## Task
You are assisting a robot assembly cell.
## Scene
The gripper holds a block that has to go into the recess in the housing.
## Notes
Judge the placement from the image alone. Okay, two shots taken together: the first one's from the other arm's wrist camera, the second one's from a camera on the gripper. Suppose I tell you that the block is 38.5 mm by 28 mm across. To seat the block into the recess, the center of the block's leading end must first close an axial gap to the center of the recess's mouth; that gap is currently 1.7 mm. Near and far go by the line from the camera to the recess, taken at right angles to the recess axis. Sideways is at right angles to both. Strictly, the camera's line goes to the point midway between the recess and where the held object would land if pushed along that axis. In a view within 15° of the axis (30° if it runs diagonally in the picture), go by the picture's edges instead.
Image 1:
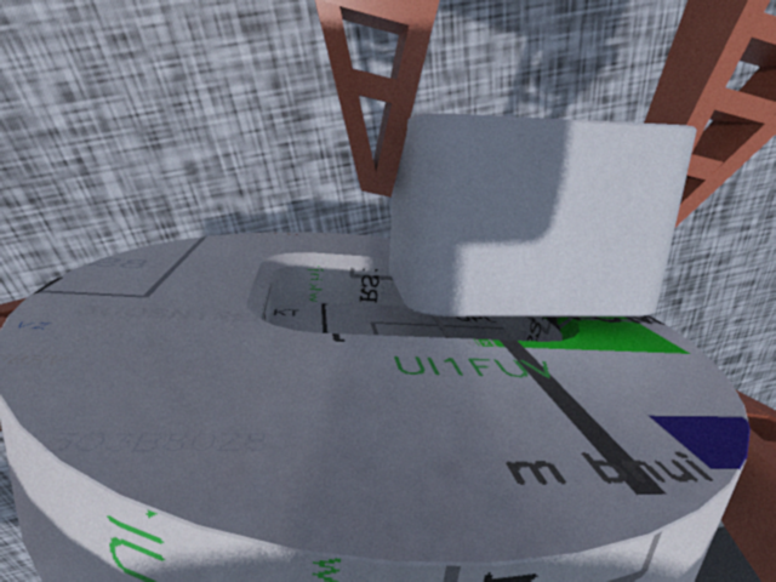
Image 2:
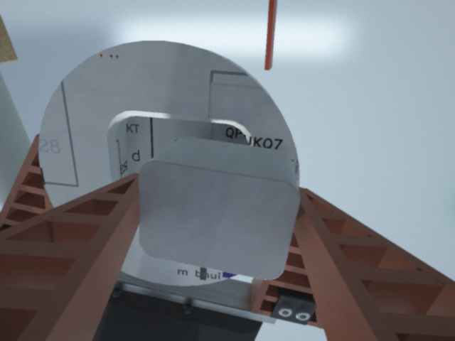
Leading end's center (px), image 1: (508, 287)
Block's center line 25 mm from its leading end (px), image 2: (213, 221)
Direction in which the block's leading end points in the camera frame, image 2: [0.16, -0.33, 0.93]
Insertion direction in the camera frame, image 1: [-0.11, 0.94, 0.31]
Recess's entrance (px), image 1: (406, 288)
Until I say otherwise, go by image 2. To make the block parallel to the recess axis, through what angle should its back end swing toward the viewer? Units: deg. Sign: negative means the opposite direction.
-0.7
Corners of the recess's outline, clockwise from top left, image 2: (110, 114), (250, 127), (240, 221), (119, 208)
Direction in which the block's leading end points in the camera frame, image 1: [-0.04, 0.96, 0.29]
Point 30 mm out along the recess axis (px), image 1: (431, 96)
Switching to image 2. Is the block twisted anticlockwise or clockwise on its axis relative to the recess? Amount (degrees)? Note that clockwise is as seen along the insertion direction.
Clockwise, 2.1 degrees
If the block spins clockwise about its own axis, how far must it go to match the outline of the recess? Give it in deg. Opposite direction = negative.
-2.1
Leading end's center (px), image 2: (228, 183)
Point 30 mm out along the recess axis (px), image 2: (148, 218)
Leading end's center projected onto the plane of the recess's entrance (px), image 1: (506, 297)
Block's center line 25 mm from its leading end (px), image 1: (527, 132)
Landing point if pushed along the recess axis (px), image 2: (228, 181)
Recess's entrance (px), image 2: (179, 171)
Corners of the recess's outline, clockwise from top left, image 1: (275, 252), (494, 267), (587, 337), (255, 323)
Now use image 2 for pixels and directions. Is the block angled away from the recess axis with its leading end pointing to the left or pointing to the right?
Right
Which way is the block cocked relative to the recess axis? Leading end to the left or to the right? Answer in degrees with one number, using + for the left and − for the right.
-4.2
